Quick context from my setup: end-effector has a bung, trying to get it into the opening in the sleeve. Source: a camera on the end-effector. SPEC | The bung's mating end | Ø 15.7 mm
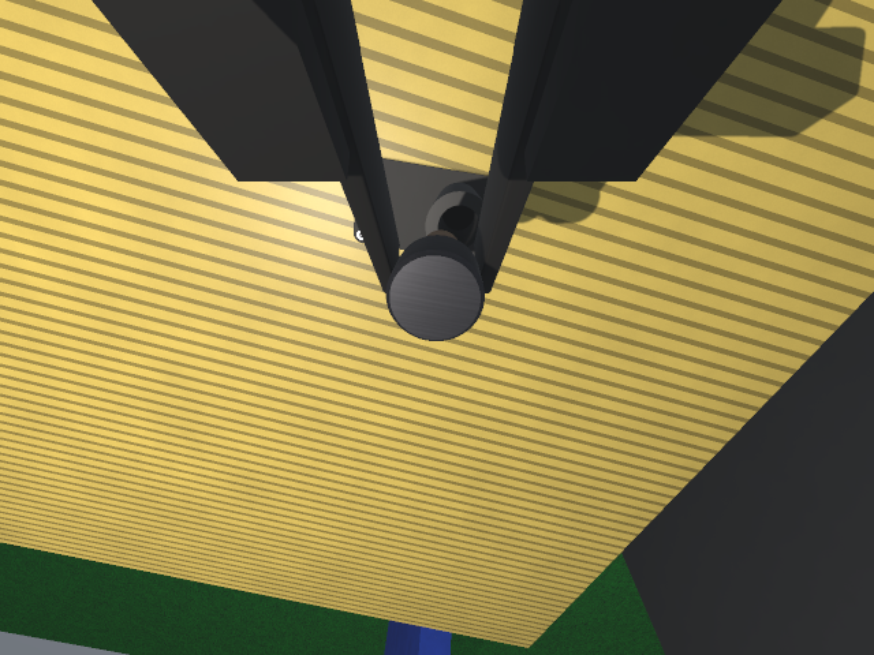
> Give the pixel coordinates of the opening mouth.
(458, 227)
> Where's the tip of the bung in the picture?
(440, 249)
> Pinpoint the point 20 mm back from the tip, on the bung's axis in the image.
(438, 267)
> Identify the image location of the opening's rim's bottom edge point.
(458, 248)
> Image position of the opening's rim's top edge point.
(459, 205)
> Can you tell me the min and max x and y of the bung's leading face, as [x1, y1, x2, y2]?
[421, 230, 459, 268]
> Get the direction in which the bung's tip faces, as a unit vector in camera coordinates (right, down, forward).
[0.04, -0.47, 0.88]
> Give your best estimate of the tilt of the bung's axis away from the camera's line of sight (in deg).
14°
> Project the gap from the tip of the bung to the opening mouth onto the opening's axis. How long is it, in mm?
Hard to tell when looking along the axis: roughly 16 to 30 mm. A look from the side would settle it.
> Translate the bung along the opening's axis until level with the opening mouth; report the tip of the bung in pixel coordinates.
(442, 237)
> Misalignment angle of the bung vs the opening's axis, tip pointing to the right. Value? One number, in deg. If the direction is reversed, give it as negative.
-1
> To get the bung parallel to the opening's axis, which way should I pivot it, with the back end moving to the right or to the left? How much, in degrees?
left, 1°
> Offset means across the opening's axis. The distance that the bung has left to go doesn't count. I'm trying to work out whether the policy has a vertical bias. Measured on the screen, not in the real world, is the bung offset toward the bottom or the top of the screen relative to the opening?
Bottom
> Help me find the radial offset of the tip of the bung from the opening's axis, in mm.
7.3 mm
